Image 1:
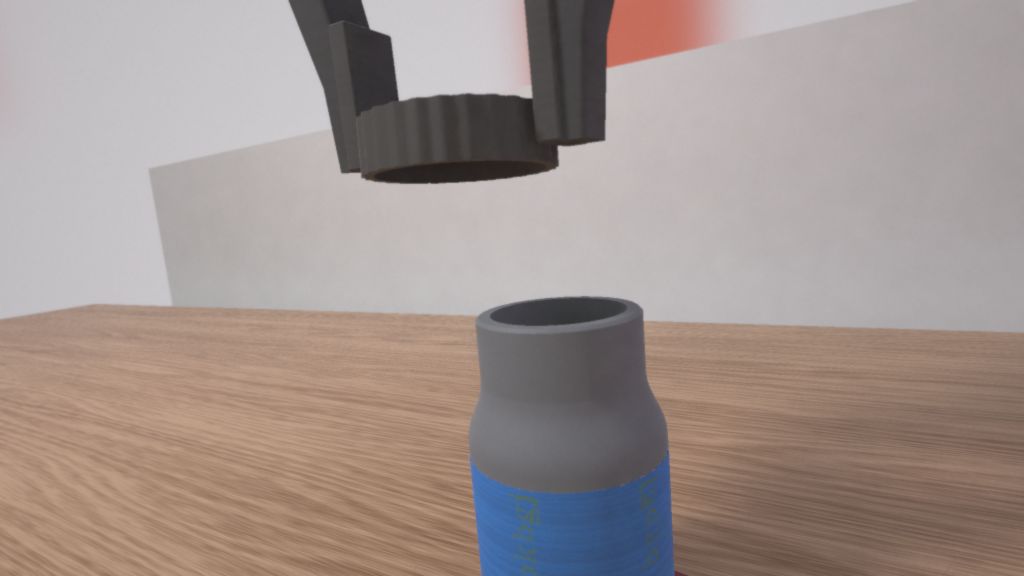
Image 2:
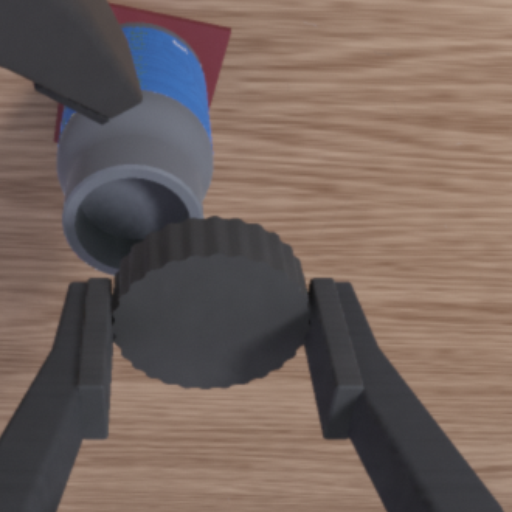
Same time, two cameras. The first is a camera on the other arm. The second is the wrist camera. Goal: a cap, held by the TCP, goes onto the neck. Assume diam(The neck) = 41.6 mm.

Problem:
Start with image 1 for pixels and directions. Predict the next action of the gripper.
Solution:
Shift the cap 20.9 mm right and 2.8 mm closer to the camera. Then push it straight on.

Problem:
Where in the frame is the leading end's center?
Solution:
(461, 173)

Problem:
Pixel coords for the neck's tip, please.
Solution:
(557, 310)

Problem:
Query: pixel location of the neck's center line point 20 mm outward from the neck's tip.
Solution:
(551, 230)

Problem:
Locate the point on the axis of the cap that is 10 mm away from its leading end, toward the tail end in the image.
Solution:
(458, 131)

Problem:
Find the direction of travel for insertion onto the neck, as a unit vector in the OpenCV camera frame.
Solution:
[0.08, 0.99, 0.14]

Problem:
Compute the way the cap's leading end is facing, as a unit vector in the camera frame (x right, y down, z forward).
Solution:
[0.07, 0.99, 0.11]

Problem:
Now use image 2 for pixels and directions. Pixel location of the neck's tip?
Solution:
(133, 227)

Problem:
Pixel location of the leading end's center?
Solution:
(208, 290)

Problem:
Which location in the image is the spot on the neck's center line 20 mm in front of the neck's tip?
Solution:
(131, 272)

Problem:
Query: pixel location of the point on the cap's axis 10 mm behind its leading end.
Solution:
(210, 319)

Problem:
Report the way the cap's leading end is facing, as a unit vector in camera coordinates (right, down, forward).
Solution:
[0.00, -0.74, 0.68]

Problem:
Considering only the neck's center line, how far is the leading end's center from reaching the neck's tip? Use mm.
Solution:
35.6 mm

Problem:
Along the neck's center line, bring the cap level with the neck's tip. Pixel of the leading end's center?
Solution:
(201, 206)

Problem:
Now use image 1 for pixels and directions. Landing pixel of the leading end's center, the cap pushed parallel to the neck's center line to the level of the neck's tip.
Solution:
(475, 315)
